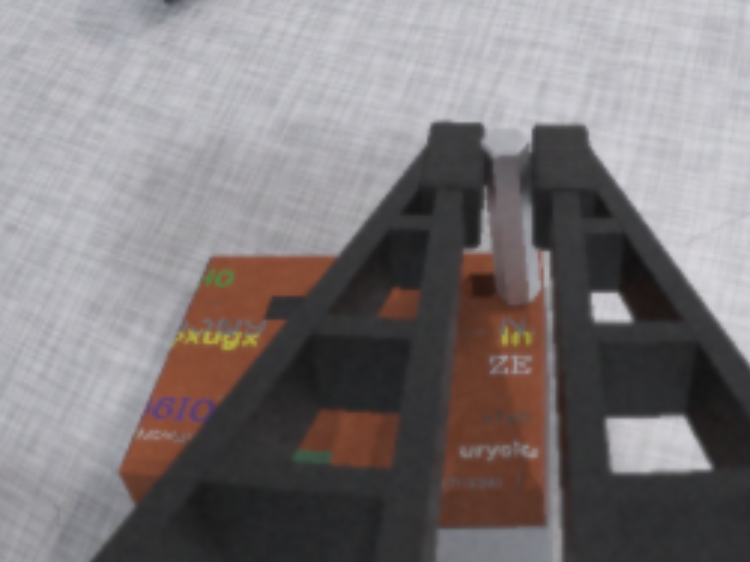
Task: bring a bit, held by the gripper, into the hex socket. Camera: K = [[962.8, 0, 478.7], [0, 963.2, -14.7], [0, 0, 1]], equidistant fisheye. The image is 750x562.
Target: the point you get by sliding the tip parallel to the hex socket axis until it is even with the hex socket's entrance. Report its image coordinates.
(519, 298)
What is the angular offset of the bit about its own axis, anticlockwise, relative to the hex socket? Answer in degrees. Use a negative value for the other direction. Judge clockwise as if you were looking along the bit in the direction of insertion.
1
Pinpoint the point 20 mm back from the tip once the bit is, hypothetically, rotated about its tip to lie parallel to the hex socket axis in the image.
(510, 190)
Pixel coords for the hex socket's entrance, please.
(480, 285)
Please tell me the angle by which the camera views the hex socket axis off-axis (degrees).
50°
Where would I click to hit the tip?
(519, 291)
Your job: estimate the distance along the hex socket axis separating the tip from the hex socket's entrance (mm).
1 mm
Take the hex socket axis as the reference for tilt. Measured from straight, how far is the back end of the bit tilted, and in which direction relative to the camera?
7°, toward the camera
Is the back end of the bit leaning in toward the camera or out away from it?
toward
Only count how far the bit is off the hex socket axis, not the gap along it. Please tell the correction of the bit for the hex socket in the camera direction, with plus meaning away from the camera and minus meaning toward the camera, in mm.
+4 mm
